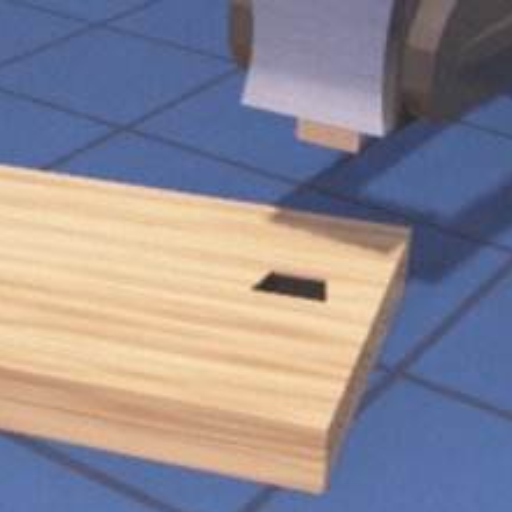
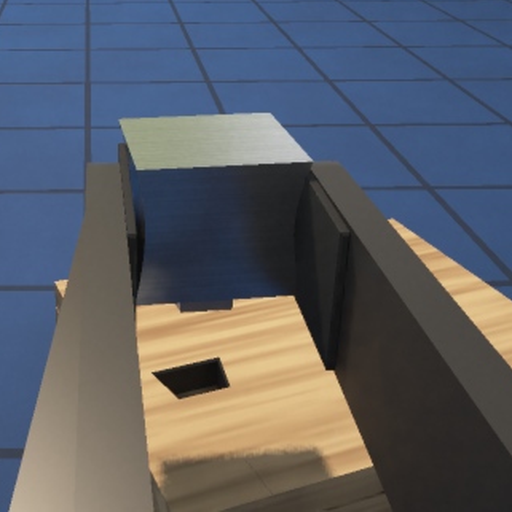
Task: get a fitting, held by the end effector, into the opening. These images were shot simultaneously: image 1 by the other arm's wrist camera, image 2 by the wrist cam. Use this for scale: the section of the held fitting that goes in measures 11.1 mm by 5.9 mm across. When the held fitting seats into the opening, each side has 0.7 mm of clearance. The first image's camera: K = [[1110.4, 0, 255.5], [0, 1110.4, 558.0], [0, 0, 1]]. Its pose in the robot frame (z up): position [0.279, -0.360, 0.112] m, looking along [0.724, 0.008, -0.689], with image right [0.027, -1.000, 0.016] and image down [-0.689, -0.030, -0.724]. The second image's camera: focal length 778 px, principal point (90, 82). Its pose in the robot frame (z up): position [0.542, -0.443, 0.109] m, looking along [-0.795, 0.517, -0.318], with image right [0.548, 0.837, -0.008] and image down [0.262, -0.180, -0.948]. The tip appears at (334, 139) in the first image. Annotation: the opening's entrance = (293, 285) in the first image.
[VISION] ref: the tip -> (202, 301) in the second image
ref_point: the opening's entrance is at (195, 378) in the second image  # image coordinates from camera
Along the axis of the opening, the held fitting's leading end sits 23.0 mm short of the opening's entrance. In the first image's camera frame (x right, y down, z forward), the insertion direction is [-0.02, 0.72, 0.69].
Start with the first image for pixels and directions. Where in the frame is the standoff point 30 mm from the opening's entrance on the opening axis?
(301, 114)

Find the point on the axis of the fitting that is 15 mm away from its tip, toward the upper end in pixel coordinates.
(341, 45)

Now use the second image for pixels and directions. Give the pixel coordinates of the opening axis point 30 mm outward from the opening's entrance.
(201, 233)

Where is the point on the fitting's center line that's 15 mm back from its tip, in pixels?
(205, 218)

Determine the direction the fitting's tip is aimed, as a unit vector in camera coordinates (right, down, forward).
[0.01, 0.95, 0.32]

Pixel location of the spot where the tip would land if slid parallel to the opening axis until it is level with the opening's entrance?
(197, 416)

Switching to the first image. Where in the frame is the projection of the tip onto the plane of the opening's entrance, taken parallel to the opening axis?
(326, 265)

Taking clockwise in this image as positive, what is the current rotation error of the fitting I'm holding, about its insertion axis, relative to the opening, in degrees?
+13°

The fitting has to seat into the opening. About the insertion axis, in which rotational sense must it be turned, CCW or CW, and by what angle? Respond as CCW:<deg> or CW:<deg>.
CCW:13

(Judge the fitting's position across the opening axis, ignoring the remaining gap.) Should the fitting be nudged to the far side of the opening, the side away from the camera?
No

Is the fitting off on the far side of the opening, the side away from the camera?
Yes
